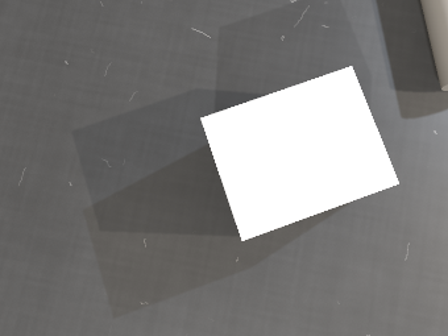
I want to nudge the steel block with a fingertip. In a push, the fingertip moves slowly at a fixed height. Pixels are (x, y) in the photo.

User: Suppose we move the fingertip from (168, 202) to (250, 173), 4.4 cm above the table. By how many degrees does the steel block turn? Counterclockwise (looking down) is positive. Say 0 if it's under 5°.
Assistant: 0

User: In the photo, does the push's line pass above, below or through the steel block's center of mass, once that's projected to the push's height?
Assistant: Through it

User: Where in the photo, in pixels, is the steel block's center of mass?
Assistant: (293, 159)
